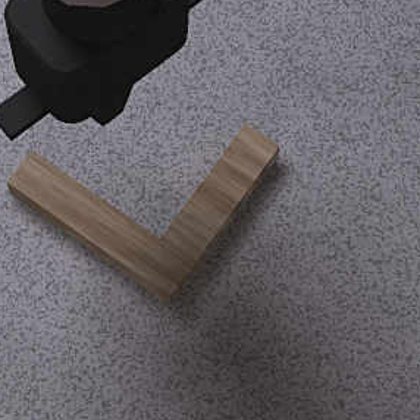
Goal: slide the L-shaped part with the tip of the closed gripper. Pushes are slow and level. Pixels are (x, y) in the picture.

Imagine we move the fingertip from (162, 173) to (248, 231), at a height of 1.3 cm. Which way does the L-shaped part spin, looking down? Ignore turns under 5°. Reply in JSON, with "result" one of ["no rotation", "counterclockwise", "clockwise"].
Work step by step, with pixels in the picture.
In the picture, it goes mostly right.
The center of mass is at (151, 214).
The push's line passes above the center of mass.
Pushing right, above the center of mass, turns it clockwise.
Answer: {"result": "clockwise"}
